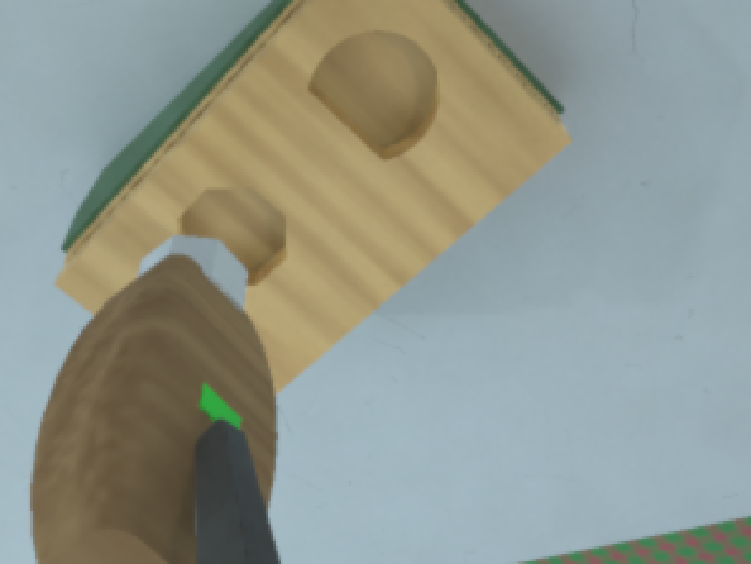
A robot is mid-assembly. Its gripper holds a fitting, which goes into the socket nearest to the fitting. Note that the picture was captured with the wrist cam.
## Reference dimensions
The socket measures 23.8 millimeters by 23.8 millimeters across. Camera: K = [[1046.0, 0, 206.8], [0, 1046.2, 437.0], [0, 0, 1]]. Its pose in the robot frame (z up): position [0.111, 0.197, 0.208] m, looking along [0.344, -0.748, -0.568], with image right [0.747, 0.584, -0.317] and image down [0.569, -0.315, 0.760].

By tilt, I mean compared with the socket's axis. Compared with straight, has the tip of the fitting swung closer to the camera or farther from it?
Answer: closer
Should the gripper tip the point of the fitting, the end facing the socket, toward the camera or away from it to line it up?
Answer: Away from it
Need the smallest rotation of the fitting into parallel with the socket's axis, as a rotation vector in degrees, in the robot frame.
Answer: [-3, -1, 0]
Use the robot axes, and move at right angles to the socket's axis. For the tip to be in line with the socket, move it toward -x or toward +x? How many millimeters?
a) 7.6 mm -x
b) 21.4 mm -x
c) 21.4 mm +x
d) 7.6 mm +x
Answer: d
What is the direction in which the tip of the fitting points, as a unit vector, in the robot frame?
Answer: [-0.02, -0.32, -0.95]
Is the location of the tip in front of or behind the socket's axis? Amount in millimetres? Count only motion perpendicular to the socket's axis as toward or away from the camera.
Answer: 4.1 mm in front
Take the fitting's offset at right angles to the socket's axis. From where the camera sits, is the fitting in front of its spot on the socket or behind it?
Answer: in front
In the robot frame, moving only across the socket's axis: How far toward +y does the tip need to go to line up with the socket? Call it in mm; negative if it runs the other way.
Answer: 0.1
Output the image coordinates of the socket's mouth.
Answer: (232,238)
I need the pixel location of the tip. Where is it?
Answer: (194,281)
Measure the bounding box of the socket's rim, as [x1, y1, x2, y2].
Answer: [178, 187, 286, 286]
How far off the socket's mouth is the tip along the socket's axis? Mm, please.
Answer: 30.1 mm
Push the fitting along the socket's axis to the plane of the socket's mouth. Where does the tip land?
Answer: (206,216)
